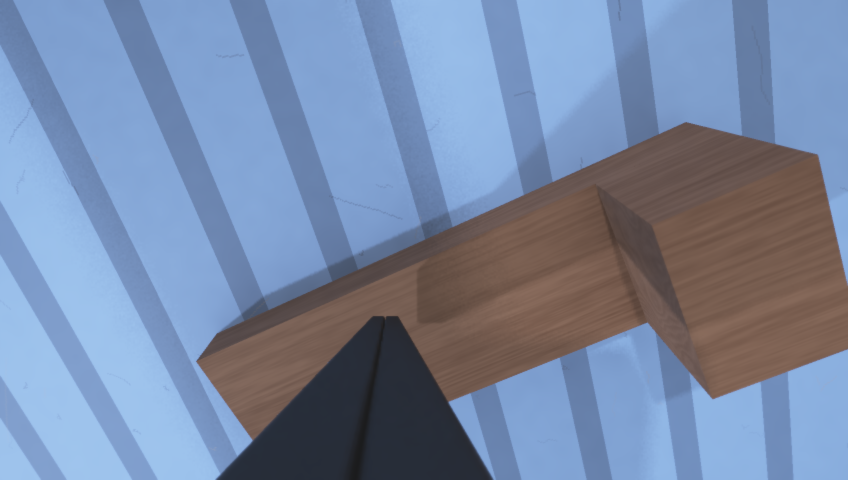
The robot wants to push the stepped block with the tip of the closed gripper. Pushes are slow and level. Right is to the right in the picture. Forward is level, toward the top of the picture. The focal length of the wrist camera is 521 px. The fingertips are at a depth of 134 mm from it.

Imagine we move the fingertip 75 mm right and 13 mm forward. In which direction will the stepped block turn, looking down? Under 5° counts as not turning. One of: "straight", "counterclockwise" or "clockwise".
straight

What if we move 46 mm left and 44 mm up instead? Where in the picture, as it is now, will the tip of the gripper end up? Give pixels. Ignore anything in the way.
[109, 470]
